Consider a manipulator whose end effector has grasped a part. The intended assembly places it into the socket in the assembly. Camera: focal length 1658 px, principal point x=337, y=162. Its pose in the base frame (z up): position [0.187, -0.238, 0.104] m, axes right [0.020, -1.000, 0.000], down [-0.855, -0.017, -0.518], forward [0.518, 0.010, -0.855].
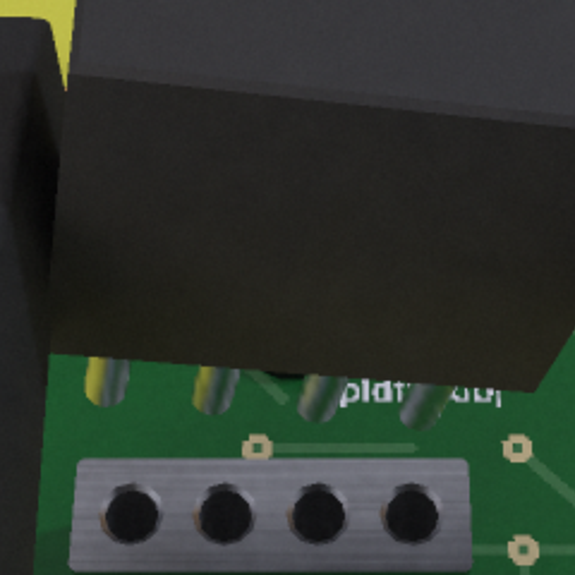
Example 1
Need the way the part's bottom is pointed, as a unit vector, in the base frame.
[-0.06, 0.18, -0.98]
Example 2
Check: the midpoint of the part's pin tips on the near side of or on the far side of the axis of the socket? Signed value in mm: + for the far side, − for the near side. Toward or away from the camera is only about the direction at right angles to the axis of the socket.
1
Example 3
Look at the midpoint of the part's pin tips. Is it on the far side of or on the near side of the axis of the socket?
far side
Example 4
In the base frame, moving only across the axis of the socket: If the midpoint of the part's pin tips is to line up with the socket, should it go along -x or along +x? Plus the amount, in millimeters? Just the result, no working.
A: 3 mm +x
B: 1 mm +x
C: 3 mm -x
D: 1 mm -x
D
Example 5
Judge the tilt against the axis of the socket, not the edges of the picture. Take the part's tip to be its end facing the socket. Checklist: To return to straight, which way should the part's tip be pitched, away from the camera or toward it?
The tip should be pitched 1.8° away from the camera.
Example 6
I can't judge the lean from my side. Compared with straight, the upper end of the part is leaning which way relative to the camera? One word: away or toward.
away
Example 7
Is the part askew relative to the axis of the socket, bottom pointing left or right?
left
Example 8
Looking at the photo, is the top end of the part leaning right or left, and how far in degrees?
Right, 11.0°
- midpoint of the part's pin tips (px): x=264, y=400
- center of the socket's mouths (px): x=271, y=513
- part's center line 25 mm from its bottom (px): x=368, y=96
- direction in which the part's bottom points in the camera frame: [-0.19, 0.55, 0.81]
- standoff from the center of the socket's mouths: 12 mm
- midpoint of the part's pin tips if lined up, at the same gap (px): x=262, y=425
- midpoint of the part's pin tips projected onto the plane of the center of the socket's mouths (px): x=273, y=490
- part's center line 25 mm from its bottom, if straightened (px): x=237, y=120
